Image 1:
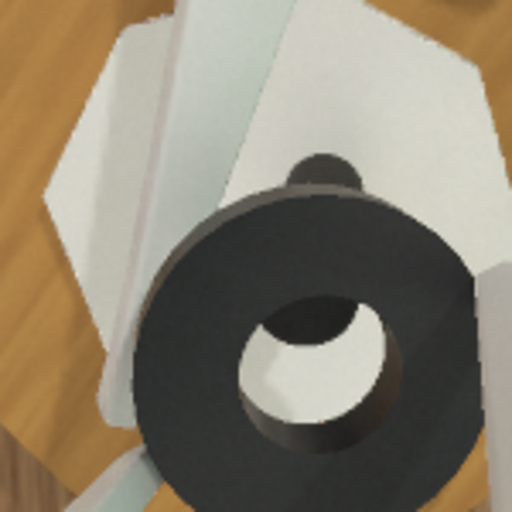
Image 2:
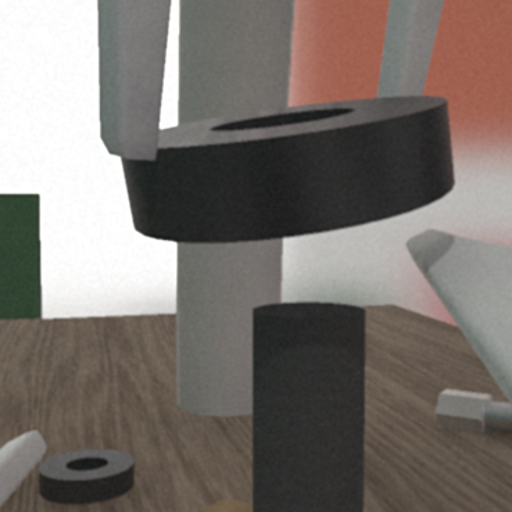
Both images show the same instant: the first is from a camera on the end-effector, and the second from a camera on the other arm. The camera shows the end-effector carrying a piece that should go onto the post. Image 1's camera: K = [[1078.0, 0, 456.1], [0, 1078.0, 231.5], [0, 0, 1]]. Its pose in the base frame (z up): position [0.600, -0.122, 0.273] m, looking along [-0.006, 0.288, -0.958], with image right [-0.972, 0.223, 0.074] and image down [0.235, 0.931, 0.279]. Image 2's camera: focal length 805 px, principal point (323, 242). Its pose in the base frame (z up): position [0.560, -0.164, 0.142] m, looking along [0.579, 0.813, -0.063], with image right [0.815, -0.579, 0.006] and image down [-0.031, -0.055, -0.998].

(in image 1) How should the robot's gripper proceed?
Tilt the piece's tail end 10° to the left and 8° away from the viewer, pivoting on its leading end. Shift the piece 2 mm to the left and 2 mm toward the viewer. Then push it straight on.
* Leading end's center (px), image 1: (309, 350)
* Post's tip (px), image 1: (305, 296)
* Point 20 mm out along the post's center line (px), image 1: (295, 350)
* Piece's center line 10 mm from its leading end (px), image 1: (320, 372)
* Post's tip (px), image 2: (309, 309)
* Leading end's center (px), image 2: (294, 201)
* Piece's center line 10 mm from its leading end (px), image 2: (284, 129)
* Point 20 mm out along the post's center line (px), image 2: (309, 163)
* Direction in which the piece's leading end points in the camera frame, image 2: [0.13, 0.96, 0.24]
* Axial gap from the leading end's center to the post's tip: 15 mm
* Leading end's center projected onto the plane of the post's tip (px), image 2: (293, 307)
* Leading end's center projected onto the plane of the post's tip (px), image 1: (315, 311)
